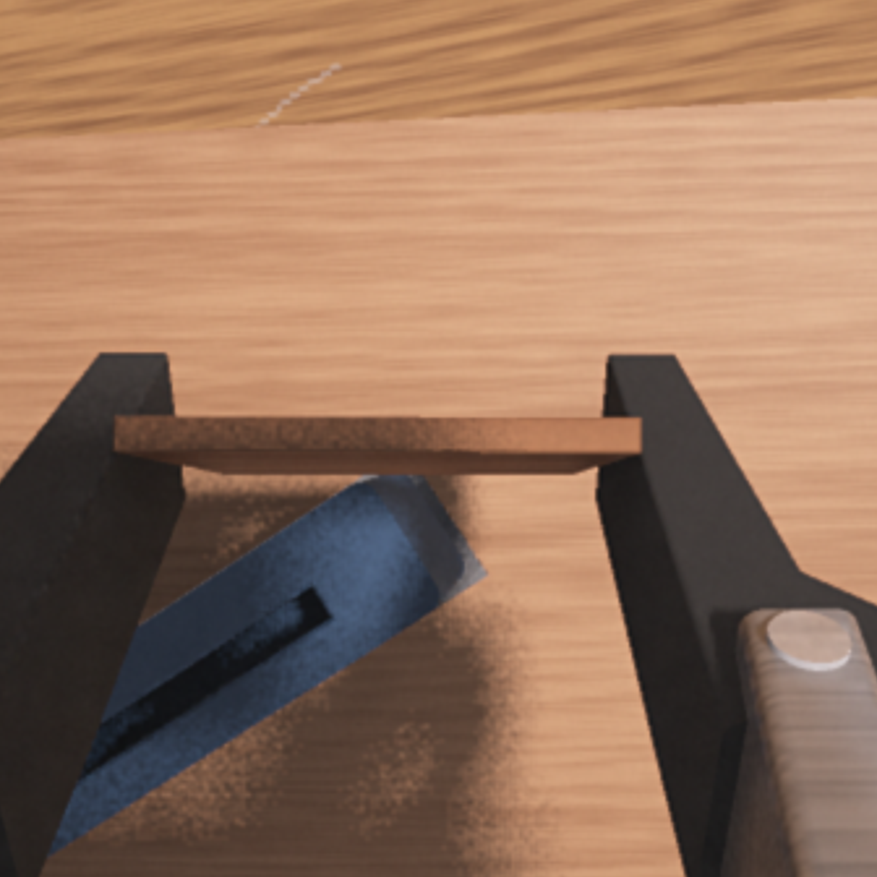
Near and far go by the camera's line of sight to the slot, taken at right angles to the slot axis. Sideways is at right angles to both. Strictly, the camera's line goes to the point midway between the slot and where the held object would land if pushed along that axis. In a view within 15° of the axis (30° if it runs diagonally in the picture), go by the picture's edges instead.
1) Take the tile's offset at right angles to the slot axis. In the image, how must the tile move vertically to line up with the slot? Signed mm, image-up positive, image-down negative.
-11.6 mm
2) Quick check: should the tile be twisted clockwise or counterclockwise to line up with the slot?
counterclockwise
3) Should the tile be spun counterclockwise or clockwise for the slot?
Counterclockwise
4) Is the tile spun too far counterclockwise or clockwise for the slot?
Clockwise
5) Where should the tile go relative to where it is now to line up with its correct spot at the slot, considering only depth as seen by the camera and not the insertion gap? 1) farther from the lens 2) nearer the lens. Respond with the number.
1
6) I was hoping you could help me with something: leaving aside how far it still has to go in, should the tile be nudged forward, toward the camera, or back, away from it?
back
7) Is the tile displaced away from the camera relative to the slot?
No
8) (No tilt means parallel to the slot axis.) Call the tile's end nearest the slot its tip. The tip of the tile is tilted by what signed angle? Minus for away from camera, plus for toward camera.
-11°
